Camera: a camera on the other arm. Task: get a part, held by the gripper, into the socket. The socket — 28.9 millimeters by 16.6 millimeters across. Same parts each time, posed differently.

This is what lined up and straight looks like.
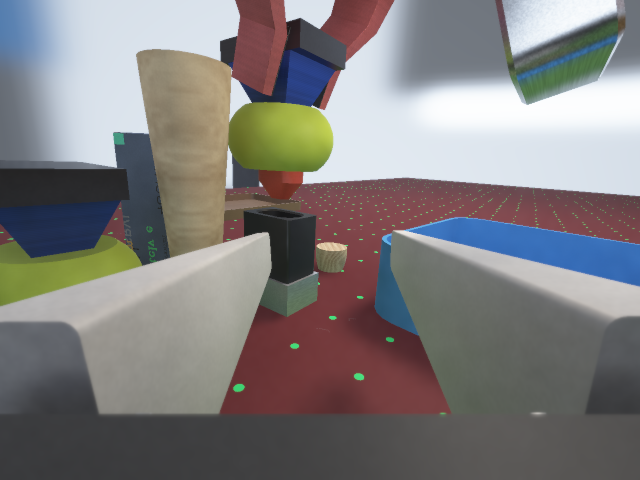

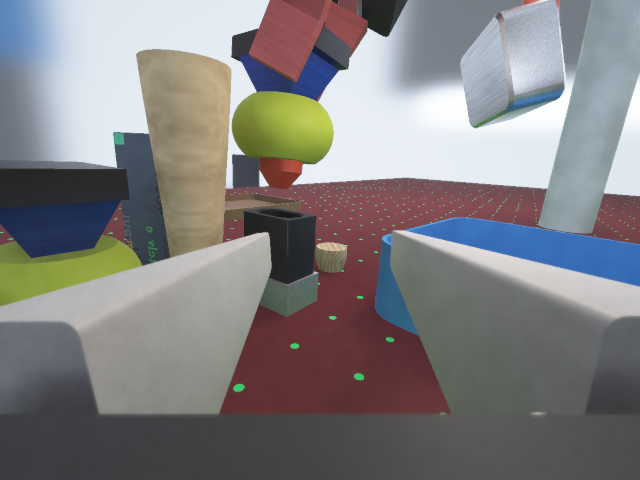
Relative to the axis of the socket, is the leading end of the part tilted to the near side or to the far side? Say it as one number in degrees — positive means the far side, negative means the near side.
-4
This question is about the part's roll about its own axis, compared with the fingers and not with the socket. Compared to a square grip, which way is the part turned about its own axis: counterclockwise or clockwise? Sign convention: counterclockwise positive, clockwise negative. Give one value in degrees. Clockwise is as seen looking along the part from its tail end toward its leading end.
-30
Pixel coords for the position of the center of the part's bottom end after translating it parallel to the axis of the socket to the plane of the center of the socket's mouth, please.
(278, 211)

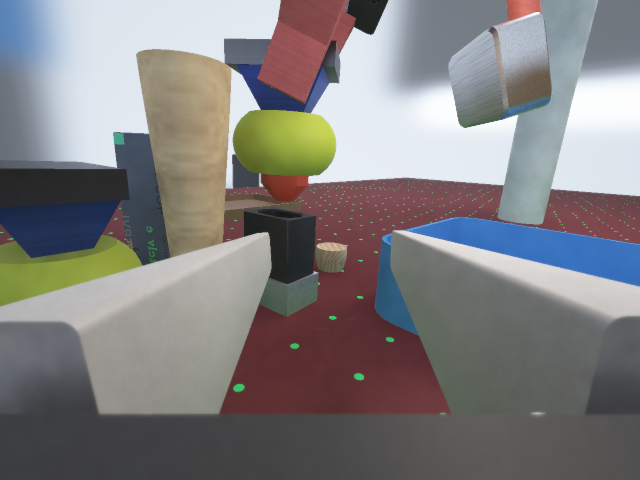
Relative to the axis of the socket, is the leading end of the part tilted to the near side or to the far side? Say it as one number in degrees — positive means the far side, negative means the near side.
+1
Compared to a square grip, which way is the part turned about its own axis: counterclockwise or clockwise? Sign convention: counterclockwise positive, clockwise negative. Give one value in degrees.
-7
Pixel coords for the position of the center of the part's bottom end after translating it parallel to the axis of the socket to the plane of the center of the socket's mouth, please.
(284, 211)

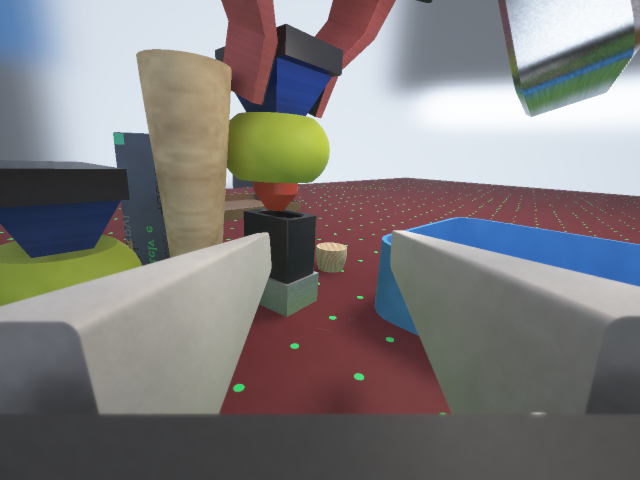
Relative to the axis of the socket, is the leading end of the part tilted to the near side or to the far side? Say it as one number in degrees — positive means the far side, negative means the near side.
0
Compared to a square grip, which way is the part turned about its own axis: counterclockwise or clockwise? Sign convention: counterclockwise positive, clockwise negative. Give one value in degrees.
-6
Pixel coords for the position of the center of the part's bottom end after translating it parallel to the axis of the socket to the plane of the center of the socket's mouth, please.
(274, 215)

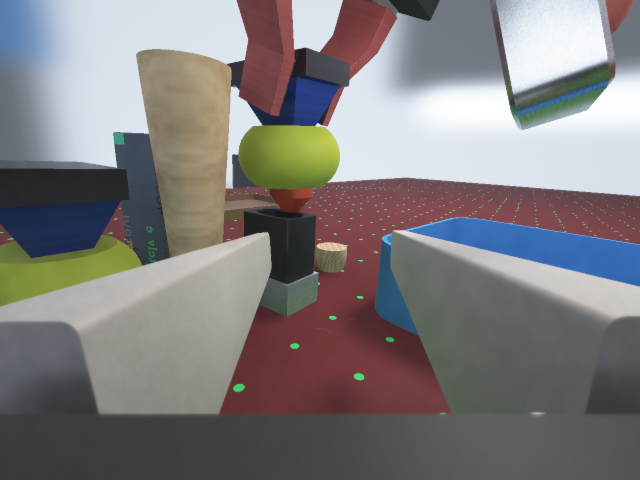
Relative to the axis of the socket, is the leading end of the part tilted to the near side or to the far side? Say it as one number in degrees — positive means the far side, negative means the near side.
+3
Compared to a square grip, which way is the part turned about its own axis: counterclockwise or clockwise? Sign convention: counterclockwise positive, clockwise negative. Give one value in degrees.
-2
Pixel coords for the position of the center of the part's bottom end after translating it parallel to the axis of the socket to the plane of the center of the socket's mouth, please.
(290, 211)

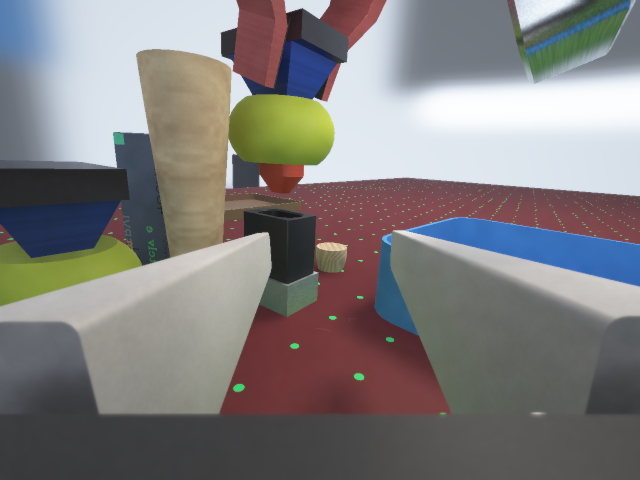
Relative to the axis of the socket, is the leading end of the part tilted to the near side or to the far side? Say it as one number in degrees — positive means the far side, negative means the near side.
0
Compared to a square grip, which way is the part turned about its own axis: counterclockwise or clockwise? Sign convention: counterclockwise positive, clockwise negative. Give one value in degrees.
0
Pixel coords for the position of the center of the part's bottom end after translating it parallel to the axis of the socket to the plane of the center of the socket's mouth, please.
(280, 213)
